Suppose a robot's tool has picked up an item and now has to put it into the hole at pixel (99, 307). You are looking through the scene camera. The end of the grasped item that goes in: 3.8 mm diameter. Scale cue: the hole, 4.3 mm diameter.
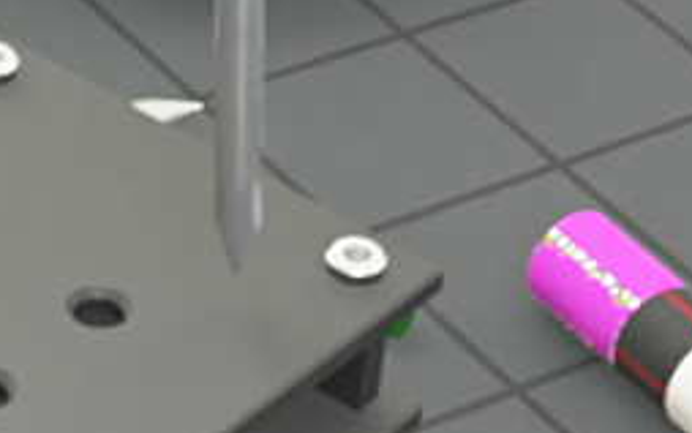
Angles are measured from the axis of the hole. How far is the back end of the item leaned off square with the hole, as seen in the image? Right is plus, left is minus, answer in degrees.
-5°

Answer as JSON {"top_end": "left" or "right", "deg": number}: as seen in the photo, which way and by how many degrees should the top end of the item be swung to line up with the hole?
{"top_end": "right", "deg": 5}

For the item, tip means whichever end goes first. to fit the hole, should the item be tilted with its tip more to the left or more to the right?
left

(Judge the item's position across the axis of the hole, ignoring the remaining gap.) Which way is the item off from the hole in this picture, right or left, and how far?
Right, 11 mm

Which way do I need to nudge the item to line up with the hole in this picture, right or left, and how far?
Left, 11 mm

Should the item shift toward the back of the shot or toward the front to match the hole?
Toward the front

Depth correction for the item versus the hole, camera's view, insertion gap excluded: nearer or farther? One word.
nearer

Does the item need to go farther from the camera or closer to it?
Closer to the camera, by 4 mm.
